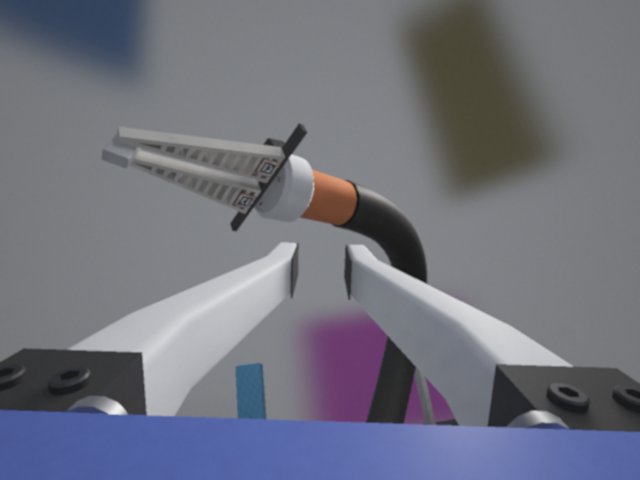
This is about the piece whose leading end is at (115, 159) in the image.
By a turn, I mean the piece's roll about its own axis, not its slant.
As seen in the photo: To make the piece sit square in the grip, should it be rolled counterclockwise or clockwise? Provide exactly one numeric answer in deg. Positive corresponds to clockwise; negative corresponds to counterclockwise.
8
